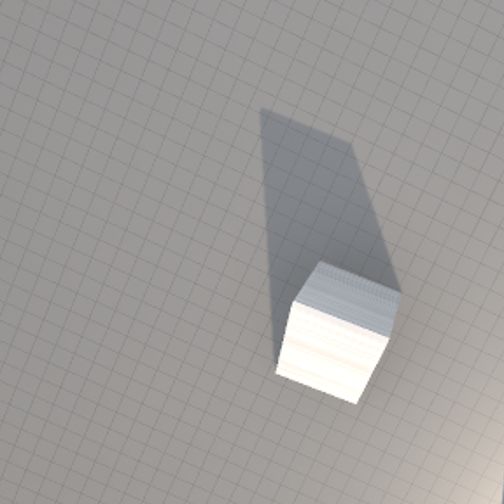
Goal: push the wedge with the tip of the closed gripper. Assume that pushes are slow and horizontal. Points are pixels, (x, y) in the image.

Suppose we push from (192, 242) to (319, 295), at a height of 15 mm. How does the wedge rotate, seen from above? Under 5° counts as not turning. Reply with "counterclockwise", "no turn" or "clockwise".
clockwise
